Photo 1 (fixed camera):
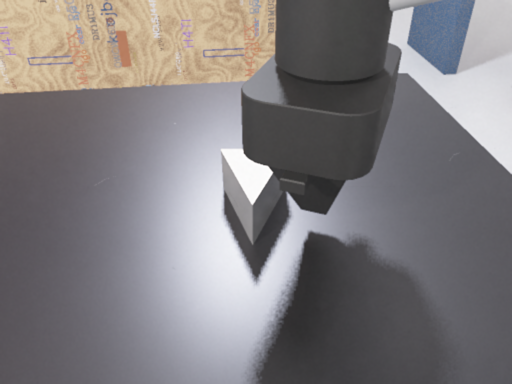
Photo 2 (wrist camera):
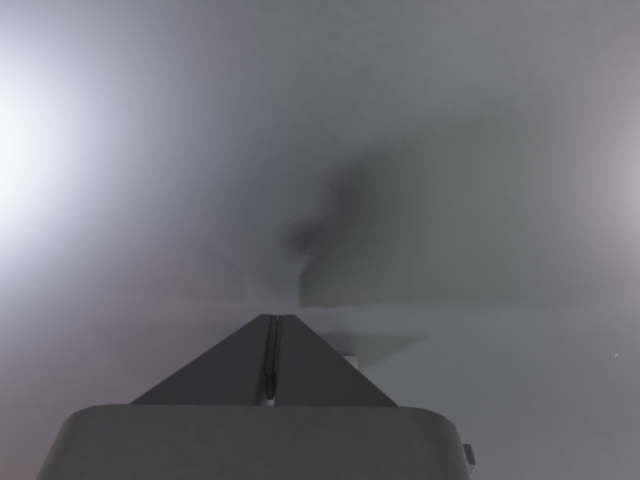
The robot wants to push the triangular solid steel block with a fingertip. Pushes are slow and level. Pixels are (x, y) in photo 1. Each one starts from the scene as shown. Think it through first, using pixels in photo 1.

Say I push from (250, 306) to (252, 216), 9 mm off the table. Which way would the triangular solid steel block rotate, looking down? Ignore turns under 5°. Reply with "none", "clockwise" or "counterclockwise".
Center of mass: (253, 185)
The line of the push goes through the center of mass.
That leaves almost no lever to turn it.
Answer: none

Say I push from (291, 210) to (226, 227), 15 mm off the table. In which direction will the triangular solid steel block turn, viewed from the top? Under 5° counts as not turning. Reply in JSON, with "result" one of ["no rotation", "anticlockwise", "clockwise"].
Center of mass: (253, 185)
Looking along the push, its line passes 31 mm left of the center of mass.
Pushing on the left turns it clockwise.
Answer: {"result": "clockwise"}

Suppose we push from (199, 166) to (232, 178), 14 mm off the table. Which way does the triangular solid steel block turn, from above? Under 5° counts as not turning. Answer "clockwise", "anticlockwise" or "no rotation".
Center of mass: (253, 185)
Looking along the push, its line passes 1 mm right of the center of mass.
The fingertip meets that side 52° from head-on, so it slides along it, and the force ends up left of the center of mass.
That turns it clockwise.
Answer: clockwise

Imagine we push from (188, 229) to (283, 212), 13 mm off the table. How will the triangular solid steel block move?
Center of mass: (253, 185)
Looking along the push, its line passes 28 mm right of the center of mass.
Pushing on the right turns it counterclockwise.
Answer: It slides, and turns counterclockwise by about 50° (seen from above).

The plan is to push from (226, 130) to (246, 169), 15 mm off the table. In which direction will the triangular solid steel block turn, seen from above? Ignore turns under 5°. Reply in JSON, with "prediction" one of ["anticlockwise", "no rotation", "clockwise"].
Center of mass: (253, 185)
The line of the push goes through the center of mass.
That leaves almost no lever to turn it.
Answer: {"prediction": "no rotation"}

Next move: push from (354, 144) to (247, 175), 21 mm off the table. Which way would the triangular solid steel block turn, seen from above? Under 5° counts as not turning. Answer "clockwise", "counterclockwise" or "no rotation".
Center of mass: (253, 185)
Looking along the push, its line passes 1 mm right of the center of mass.
The fingertip meets that side 47° from head-on, so it slides along it, and the force ends up right of the center of mass.
That turns it counterclockwise.
Answer: counterclockwise
